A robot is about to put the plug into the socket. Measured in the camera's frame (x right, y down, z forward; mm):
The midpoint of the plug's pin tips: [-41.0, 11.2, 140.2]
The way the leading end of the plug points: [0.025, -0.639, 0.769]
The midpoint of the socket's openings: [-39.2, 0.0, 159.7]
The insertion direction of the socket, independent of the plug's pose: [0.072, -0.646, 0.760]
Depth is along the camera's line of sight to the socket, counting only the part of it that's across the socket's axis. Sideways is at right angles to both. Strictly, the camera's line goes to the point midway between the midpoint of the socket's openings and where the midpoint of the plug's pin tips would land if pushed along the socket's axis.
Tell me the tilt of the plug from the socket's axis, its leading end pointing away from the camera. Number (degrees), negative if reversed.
2
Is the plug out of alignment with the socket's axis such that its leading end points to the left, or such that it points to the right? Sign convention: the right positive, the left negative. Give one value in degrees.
-2
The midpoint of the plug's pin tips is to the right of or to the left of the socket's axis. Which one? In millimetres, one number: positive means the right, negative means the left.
-1.9
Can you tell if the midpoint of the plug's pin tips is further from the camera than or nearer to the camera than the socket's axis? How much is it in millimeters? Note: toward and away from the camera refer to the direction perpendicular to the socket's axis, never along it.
3.6 mm nearer
